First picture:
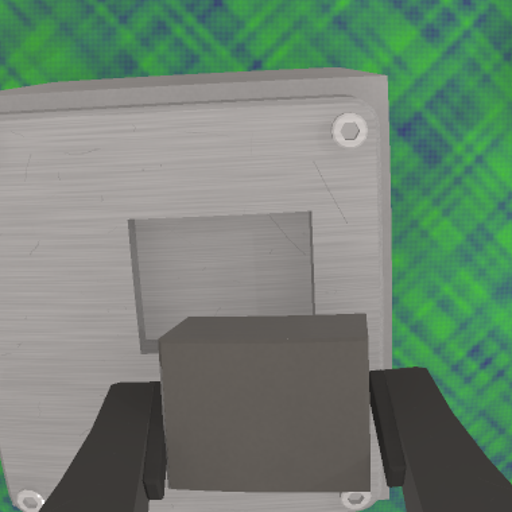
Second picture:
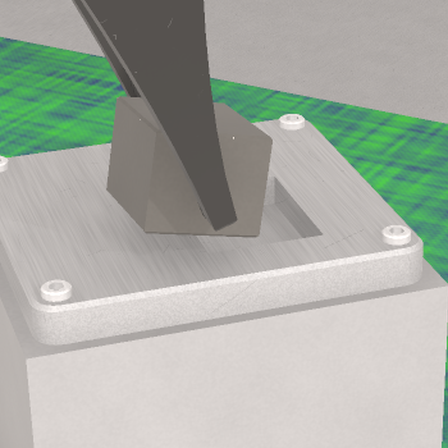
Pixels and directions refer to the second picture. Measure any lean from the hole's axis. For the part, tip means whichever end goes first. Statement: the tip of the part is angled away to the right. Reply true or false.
false
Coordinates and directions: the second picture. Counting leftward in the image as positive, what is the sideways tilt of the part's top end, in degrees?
-9°
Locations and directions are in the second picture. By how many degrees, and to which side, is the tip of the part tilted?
9° to the left
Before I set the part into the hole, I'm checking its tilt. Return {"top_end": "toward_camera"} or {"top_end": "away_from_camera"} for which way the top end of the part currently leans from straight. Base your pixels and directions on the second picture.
{"top_end": "away_from_camera"}
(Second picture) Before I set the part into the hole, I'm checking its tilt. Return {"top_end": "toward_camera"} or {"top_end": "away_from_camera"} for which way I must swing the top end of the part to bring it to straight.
{"top_end": "toward_camera"}
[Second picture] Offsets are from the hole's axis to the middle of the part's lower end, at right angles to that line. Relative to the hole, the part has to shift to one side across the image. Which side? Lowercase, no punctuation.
right
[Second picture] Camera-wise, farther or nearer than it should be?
Nearer
